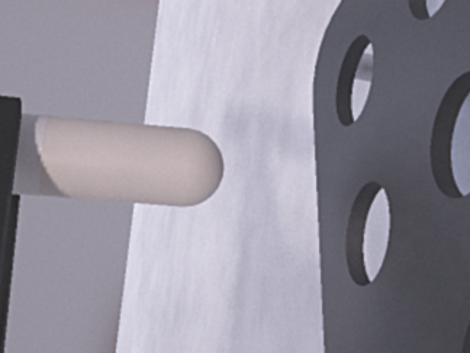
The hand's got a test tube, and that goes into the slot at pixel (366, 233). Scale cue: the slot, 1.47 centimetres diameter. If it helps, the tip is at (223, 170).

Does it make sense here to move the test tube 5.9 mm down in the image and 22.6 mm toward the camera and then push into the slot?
Not yet. Swing the test tube's rear end 4° up in the image and 8° toward the camera, pivoting on its tip. Then make that move, and slide it straight in.
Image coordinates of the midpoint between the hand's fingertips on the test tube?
(10, 131)
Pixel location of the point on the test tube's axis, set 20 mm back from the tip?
(99, 160)
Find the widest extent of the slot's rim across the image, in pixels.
105 px
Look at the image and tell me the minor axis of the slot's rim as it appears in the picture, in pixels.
42 px
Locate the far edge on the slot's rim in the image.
(347, 228)
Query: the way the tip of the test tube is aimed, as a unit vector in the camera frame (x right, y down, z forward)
[0.99, 0.09, 0.10]
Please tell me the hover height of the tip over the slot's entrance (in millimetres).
16.6 mm
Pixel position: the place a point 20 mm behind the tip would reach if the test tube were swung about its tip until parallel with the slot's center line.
(100, 151)
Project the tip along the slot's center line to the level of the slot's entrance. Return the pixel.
(318, 185)
